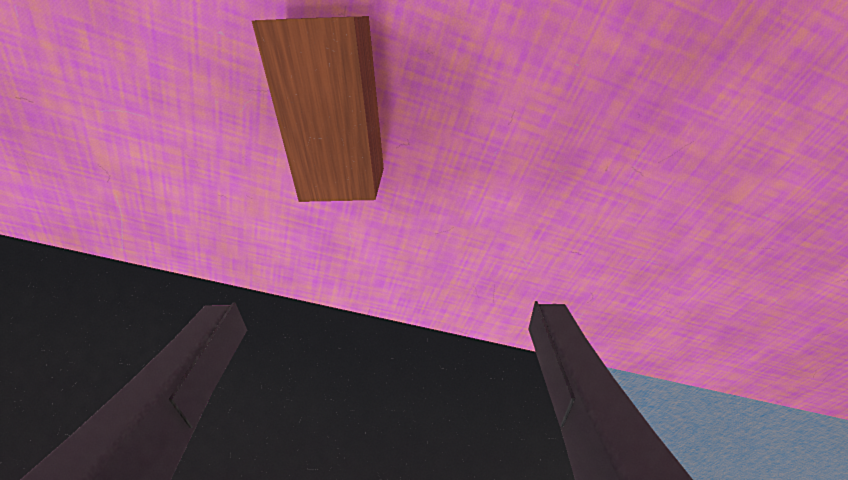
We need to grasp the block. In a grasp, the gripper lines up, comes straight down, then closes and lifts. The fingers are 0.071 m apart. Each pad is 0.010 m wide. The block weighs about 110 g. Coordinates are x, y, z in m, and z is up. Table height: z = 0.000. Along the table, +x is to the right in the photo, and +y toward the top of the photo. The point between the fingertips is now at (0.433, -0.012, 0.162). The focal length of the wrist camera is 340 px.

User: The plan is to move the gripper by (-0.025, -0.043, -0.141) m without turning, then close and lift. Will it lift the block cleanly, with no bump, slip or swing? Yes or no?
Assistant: No

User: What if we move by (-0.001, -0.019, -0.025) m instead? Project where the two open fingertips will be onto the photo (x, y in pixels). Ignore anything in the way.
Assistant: (290, 301) and (500, 300)

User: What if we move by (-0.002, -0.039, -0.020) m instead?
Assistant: (293, 349) and (491, 349)

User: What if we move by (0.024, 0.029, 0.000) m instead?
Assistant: (321, 213) and (681, 211)

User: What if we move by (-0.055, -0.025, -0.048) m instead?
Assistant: (176, 270) and (352, 270)

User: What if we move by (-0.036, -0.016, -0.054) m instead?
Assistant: (224, 246) and (400, 245)

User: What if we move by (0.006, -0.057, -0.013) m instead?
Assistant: (318, 397) and (509, 397)

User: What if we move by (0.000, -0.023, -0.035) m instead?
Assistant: (303, 289) and (495, 288)

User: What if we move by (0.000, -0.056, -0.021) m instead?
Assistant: (308, 376) and (491, 376)
